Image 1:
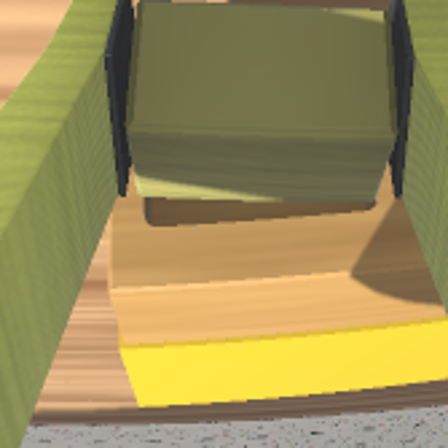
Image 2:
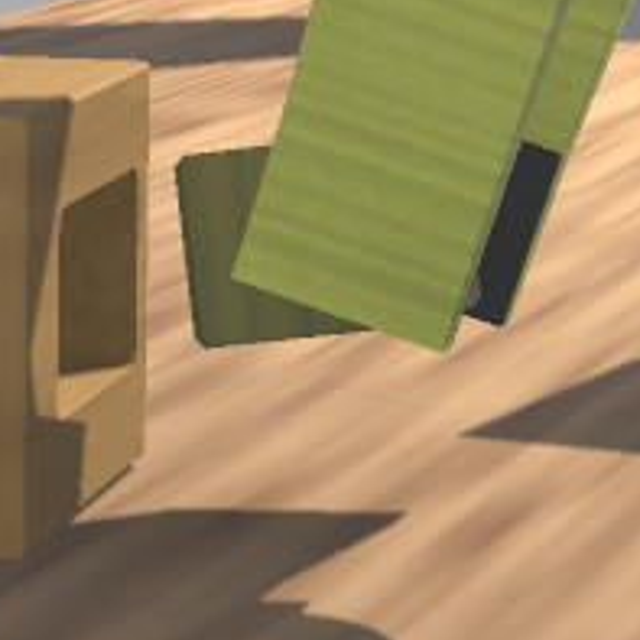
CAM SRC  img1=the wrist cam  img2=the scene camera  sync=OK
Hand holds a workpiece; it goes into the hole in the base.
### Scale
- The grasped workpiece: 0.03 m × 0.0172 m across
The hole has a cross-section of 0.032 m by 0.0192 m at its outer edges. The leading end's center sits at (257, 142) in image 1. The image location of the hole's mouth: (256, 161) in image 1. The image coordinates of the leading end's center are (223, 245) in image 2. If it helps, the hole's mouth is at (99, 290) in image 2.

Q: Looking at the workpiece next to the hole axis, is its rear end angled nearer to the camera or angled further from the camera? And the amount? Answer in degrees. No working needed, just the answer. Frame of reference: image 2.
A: 3 degrees nearer
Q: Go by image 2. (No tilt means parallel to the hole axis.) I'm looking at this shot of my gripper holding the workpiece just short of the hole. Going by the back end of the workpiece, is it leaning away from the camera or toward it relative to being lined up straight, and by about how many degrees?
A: Toward the camera, 3°
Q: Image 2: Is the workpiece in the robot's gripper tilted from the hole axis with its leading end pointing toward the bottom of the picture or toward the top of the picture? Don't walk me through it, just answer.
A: Down
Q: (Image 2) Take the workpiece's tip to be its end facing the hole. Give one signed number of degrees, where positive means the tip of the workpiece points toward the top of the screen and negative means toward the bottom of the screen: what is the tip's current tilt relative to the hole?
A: -9
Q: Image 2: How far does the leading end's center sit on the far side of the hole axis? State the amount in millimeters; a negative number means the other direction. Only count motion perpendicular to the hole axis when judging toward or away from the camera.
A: -1
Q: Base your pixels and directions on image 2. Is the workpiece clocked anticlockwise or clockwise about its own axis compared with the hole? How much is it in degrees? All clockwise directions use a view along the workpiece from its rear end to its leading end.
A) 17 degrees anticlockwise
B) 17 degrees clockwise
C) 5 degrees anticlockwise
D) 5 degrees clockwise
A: D
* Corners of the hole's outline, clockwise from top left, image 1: (142, 113), (359, 98), (379, 209), (144, 227)
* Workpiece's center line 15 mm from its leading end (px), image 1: (261, 86)
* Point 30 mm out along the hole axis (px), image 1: (252, 20)
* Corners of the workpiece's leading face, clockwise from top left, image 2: (173, 167), (250, 158), (269, 319), (194, 339)
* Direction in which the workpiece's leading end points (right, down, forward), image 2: [-0.96, 0.10, 0.27]
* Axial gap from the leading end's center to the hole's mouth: 11 mm
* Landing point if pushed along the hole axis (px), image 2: (100, 240)
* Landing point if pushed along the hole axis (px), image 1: (258, 188)
